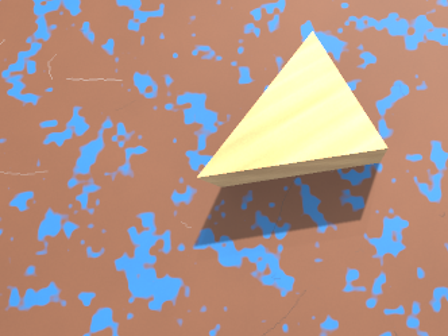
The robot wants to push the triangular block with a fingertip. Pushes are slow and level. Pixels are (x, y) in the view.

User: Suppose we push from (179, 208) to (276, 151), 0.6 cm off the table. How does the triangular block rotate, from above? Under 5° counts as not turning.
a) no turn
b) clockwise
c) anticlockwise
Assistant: a
